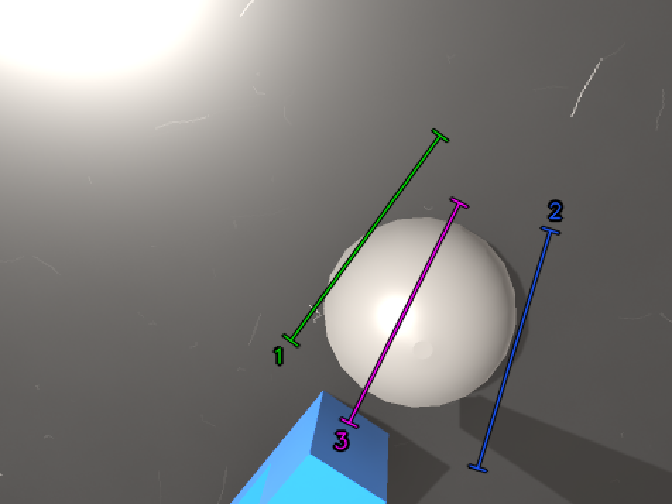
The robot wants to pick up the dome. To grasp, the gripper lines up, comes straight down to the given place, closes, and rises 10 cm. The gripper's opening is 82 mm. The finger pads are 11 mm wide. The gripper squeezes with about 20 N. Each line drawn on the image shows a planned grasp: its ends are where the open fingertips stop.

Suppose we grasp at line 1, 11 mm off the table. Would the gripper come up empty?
Yes.
